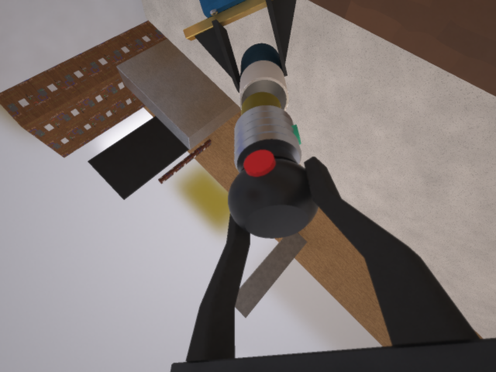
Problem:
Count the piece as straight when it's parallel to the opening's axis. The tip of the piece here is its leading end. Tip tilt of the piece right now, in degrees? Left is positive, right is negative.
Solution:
+2°
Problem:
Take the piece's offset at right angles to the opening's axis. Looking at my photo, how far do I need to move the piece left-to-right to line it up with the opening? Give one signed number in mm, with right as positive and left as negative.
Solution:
+2 mm
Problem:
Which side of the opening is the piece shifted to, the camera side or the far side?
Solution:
The far side, 2 mm.
